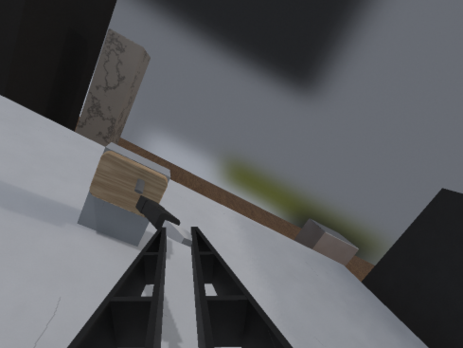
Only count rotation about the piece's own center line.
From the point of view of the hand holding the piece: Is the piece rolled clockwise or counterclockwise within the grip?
Clockwise

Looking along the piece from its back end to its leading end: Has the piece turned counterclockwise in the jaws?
No

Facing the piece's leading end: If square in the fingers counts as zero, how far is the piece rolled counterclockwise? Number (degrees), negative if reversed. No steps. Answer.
27.6

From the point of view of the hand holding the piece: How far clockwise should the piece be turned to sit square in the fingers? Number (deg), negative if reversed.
-27.6
